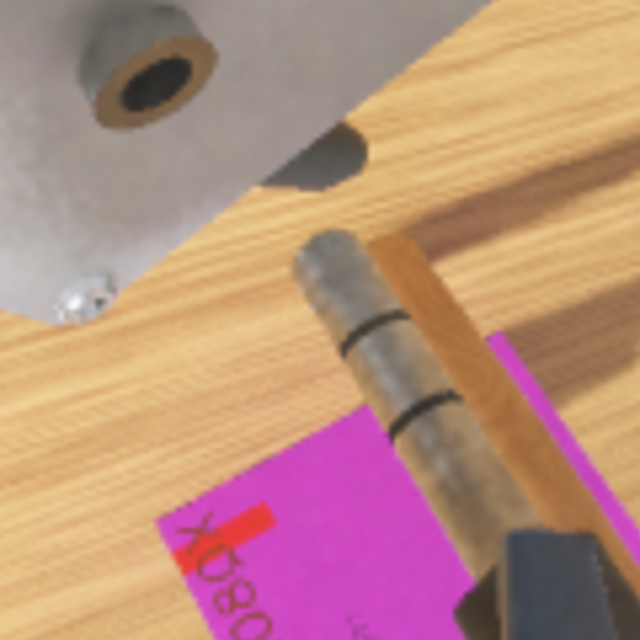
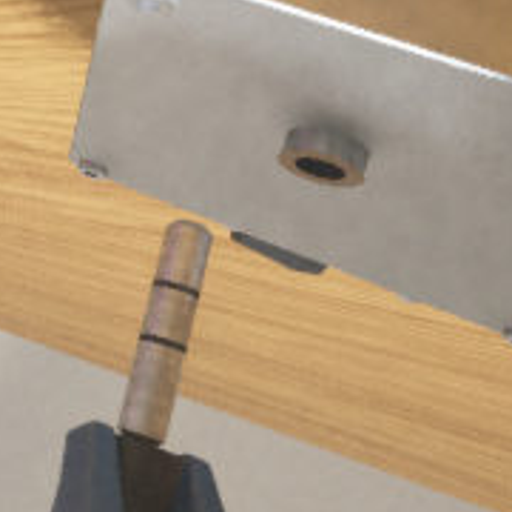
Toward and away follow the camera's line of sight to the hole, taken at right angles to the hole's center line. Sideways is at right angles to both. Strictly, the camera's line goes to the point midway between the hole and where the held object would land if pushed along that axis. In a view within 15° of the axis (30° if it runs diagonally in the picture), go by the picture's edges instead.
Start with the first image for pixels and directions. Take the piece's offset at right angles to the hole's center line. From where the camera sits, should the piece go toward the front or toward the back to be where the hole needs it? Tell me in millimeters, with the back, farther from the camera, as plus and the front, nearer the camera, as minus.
-12.5 mm
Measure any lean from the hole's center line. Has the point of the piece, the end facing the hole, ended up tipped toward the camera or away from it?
Away from it
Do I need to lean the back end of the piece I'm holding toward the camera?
No.
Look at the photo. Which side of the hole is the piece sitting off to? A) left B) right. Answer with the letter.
B
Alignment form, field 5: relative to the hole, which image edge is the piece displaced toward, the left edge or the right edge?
Right edge
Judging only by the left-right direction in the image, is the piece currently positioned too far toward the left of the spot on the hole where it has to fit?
No
